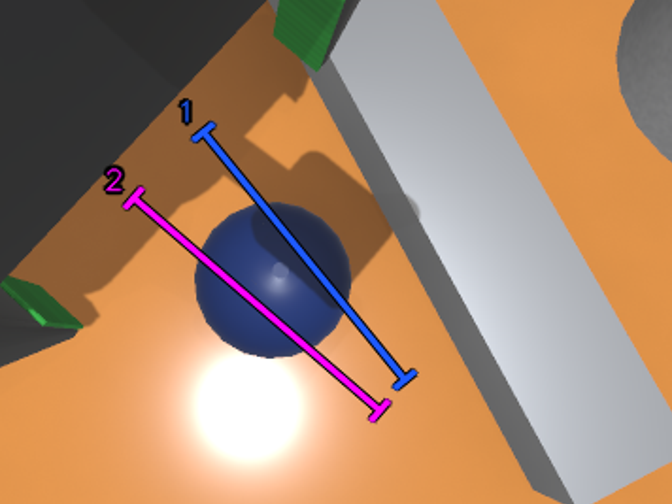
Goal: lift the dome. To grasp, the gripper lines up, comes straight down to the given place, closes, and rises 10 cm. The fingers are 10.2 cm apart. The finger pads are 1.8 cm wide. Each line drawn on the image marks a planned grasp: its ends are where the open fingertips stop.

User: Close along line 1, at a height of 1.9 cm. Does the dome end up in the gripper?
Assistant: No.
